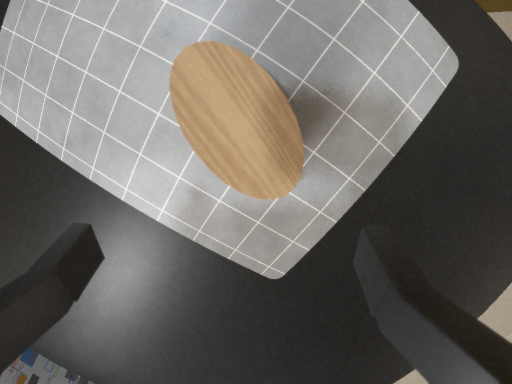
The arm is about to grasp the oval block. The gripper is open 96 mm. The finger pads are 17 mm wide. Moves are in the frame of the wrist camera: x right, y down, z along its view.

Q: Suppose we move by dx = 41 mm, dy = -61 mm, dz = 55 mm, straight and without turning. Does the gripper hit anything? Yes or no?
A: Yes
